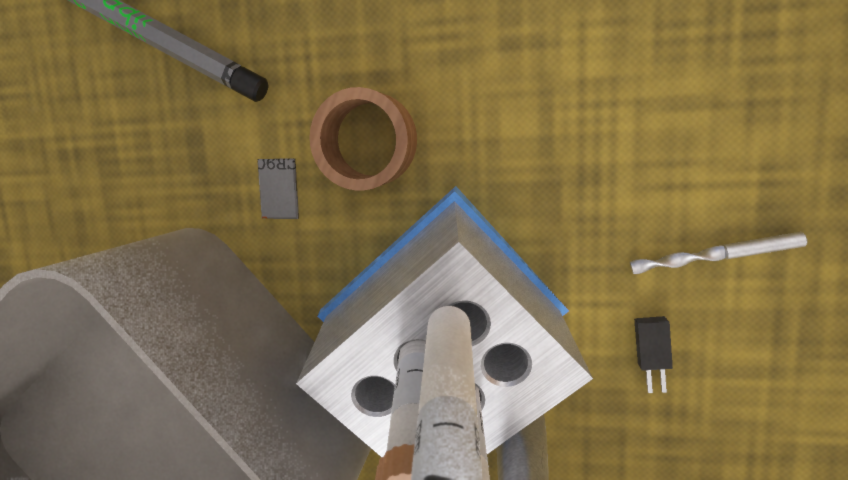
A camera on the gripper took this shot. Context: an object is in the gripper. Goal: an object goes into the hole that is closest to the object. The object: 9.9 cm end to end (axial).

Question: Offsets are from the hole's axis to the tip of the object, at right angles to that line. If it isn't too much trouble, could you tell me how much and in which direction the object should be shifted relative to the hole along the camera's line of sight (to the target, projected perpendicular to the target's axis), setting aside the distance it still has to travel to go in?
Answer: 1 mm away from the camera
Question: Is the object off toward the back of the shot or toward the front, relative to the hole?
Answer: Toward the front
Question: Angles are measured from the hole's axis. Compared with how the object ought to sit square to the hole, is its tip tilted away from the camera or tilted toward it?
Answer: Away from the camera
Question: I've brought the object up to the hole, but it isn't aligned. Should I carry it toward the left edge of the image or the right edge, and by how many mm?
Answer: The right edge, 5 mm
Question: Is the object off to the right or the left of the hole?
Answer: It's off to the left.
